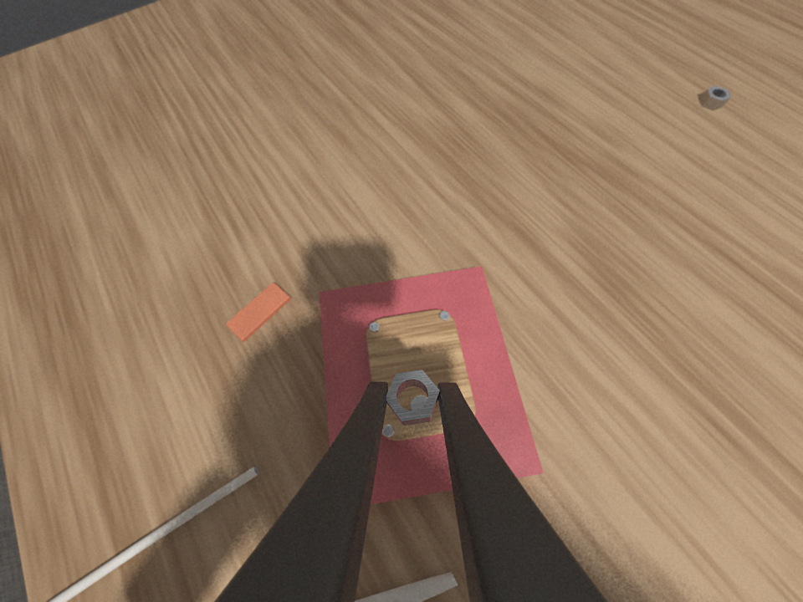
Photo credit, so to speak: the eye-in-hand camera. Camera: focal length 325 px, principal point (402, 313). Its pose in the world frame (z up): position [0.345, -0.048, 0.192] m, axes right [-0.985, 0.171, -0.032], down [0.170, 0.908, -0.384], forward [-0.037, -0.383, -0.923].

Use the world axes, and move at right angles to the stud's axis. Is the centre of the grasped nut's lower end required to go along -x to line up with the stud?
Yes
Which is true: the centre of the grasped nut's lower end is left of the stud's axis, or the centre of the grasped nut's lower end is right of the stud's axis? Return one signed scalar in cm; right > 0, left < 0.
-0.36
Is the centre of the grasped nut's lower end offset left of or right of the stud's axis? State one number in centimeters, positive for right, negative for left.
-0.36
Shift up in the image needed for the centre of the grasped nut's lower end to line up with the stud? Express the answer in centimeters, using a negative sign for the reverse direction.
0.33
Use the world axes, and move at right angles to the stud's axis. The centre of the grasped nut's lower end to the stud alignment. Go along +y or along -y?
-y
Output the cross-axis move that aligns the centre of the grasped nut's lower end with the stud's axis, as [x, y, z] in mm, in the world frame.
[-4.1, -2.6, 0.0]
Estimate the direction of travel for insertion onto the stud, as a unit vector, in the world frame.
[0.00, 0.00, -1.00]
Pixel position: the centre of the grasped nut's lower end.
(413, 400)
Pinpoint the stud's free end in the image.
(420, 405)
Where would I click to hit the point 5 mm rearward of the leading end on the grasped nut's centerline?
(412, 397)
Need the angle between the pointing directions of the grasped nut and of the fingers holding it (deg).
40°
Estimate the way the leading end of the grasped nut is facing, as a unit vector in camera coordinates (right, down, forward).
[0.07, 0.48, 0.87]
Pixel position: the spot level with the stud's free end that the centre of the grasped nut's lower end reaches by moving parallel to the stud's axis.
(413, 412)
